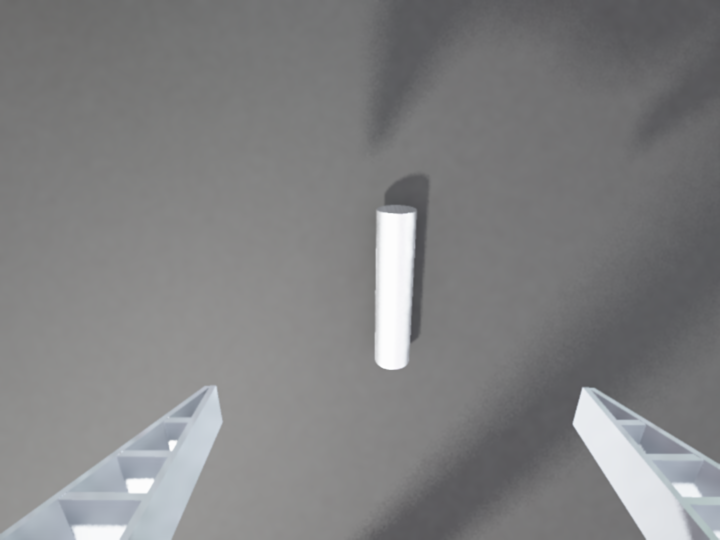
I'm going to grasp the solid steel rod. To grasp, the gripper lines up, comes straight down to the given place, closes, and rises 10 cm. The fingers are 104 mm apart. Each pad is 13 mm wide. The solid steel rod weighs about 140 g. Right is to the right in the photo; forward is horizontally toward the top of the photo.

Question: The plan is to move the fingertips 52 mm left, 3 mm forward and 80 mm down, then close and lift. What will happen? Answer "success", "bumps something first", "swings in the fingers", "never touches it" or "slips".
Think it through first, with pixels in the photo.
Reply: Open fingertips: (169, 281) and (384, 281)
Their height above the table: 6 mm
Way in: a finger hits the solid steel rod at (393, 278).
Answer: bumps something first

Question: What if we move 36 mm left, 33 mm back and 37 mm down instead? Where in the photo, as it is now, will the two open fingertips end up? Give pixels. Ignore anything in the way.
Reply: (175, 405) and (426, 406)

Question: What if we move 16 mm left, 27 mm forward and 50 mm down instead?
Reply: (212, 256) and (483, 256)

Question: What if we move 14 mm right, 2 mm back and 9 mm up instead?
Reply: (261, 434) and (645, 436)

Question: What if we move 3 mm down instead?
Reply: (223, 396) and (571, 398)

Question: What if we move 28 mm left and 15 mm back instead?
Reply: (134, 441) and (473, 443)

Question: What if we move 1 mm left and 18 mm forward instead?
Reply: (204, 350) and (586, 352)

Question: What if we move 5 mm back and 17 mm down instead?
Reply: (238, 381) and (548, 383)
